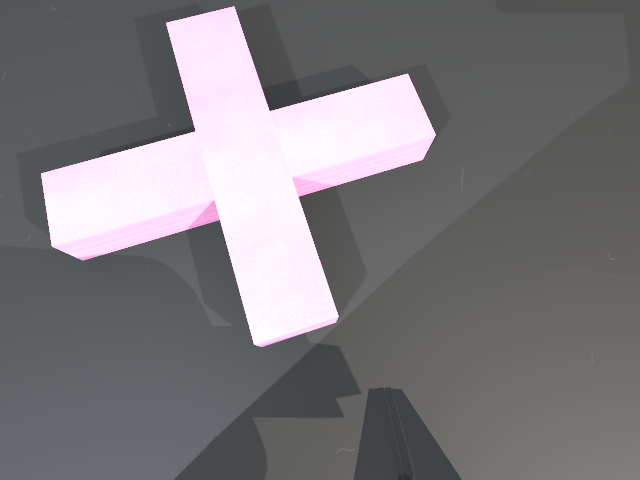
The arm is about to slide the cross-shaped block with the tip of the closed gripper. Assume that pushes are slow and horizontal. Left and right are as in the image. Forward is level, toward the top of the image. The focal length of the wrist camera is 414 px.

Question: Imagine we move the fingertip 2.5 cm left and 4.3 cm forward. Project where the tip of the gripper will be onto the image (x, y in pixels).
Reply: (307, 273)

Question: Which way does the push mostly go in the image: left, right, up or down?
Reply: up

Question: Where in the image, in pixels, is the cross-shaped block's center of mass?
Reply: (247, 166)

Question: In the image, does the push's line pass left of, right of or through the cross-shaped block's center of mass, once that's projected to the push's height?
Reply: Through it

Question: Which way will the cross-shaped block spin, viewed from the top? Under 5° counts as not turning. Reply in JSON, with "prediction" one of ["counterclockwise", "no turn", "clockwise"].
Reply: {"prediction": "no turn"}

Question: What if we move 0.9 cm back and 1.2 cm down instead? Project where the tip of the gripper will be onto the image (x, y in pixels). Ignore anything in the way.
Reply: (378, 428)

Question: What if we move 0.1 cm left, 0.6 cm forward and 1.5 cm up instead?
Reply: (385, 386)

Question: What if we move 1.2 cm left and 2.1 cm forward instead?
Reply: (344, 336)
